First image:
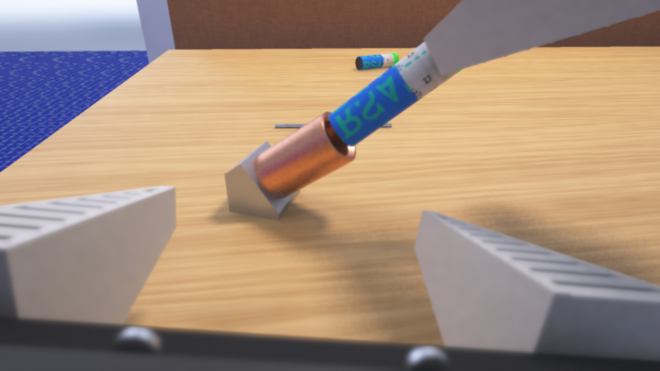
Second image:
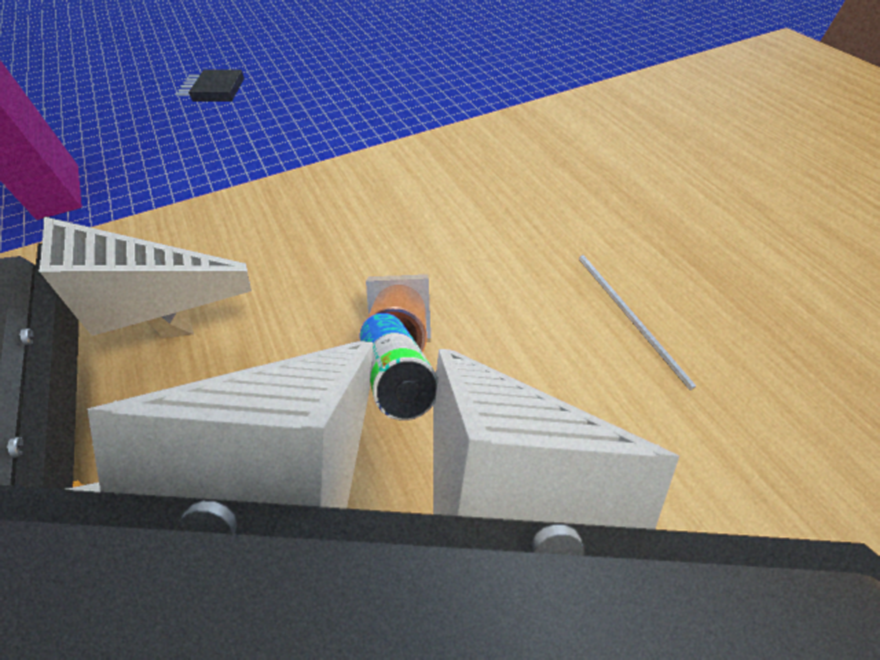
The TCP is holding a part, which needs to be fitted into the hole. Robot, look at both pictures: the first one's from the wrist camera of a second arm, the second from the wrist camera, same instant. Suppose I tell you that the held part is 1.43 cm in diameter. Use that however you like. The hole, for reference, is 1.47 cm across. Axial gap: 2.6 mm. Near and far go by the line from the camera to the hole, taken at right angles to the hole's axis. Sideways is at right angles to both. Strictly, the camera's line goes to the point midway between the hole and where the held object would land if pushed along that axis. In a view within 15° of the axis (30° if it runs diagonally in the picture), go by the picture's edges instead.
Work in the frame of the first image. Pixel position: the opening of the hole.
[340, 136]
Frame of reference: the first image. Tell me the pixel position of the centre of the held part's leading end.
[340, 131]
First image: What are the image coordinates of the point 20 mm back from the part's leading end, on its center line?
[386, 97]
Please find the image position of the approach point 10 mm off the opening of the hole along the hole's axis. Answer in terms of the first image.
[362, 122]
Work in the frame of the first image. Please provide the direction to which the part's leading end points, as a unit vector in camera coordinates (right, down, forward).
[-0.78, 0.53, 0.33]
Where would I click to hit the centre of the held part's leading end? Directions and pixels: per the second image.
[382, 335]
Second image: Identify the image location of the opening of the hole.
[394, 338]
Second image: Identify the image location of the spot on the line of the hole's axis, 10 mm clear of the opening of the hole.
[393, 348]
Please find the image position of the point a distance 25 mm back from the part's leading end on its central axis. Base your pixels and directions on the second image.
[392, 357]
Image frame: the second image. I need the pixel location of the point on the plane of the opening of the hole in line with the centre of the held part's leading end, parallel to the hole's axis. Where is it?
[383, 332]
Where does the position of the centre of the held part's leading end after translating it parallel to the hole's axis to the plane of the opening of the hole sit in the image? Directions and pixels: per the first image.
[334, 134]
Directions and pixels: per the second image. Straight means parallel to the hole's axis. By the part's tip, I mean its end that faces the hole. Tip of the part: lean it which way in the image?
Right
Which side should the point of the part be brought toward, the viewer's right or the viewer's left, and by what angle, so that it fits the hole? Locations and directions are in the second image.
The viewer's right, 9°
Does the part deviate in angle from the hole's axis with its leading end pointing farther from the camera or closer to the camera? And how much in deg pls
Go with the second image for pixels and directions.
6° farther
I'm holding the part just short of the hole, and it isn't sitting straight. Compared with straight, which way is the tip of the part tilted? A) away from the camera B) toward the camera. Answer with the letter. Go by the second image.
A
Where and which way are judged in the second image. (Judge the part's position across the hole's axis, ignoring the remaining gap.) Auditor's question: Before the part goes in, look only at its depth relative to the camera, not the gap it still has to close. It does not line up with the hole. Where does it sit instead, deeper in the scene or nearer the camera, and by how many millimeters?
Nearer the camera, 1.1 mm
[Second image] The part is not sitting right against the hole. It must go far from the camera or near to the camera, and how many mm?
Far from the camera, by 1.1 mm.
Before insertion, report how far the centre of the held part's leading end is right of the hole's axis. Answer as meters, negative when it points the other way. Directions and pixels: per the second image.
-0.0040
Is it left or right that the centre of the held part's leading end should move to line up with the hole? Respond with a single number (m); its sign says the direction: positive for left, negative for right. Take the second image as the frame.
-0.0040
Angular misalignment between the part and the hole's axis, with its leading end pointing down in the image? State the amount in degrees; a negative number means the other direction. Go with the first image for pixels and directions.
6
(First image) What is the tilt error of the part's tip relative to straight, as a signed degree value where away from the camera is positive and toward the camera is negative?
-10°
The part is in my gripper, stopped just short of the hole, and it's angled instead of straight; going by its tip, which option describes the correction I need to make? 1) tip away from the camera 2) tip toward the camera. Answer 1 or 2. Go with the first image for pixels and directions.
1
